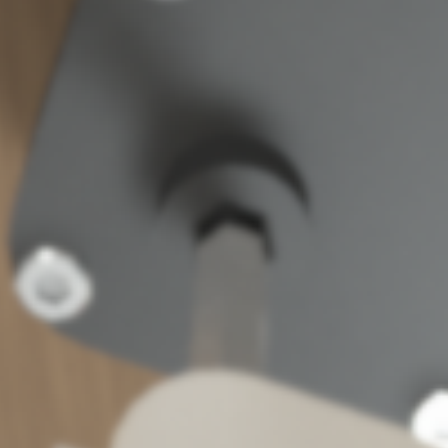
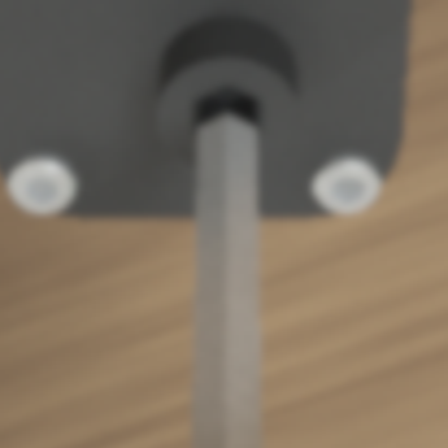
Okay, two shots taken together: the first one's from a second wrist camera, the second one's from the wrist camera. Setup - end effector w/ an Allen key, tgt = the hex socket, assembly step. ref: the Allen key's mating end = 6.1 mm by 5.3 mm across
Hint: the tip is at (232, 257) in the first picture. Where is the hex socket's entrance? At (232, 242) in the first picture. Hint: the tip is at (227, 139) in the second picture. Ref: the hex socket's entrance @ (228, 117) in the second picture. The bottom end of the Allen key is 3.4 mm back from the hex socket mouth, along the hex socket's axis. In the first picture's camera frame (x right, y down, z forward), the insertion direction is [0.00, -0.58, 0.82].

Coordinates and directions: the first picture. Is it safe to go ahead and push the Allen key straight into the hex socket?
Yes. It's lined up and straight, so guide it straight in.
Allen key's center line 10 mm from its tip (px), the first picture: (231, 308)
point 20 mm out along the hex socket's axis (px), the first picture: (229, 345)
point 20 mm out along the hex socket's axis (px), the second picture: (228, 254)
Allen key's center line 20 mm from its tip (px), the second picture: (226, 281)
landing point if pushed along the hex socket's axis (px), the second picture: (227, 117)
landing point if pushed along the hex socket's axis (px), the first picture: (233, 241)
